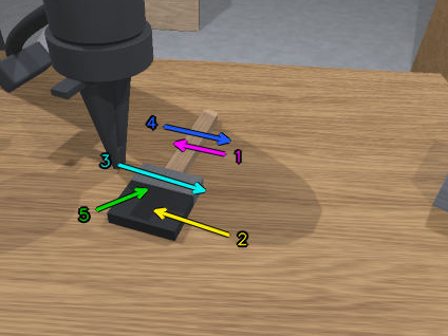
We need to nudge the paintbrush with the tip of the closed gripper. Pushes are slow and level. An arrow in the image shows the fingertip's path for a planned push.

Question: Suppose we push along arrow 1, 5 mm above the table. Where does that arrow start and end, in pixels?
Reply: From (223, 154) to (176, 143)

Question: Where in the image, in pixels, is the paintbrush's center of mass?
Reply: (172, 176)

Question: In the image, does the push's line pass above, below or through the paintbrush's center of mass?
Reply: Above it

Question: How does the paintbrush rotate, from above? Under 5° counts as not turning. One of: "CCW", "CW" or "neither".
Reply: CCW
